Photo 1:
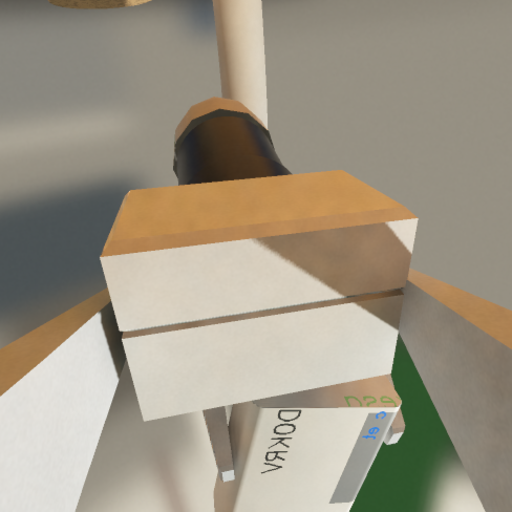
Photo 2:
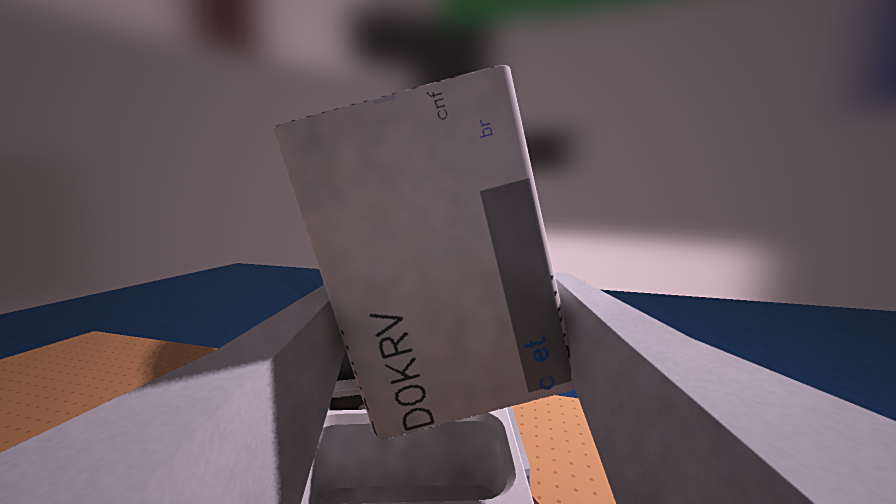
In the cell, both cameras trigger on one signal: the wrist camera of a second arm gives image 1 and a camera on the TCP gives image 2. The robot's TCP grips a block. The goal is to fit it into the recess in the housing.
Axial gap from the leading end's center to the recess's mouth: 15.8 mm
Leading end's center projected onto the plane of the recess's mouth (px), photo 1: [323, 338]
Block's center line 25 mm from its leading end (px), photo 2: [446, 292]
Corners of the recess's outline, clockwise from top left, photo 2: [316, 418], [494, 414], [511, 491], [269, 497]
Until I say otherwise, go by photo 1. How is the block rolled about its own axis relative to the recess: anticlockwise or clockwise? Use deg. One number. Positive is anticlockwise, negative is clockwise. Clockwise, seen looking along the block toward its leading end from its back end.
1.7
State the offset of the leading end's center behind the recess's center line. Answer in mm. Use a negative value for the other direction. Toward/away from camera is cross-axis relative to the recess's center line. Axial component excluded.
5.0
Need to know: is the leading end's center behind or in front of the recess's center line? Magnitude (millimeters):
Behind, 5.0 mm
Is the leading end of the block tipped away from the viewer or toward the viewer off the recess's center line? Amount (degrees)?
Away, 3.5 degrees
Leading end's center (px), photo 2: [471, 388]
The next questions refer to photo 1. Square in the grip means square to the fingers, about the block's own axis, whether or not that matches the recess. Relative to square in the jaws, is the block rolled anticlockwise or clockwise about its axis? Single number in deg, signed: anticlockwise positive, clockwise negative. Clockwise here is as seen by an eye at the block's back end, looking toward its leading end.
1.8
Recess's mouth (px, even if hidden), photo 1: [259, 348]
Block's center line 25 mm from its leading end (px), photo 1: [301, 434]
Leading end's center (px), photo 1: [320, 378]
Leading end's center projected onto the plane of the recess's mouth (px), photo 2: [472, 446]
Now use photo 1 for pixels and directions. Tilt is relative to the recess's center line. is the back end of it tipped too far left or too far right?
left
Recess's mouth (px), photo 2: [399, 449]
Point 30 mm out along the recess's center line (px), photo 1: [262, 420]
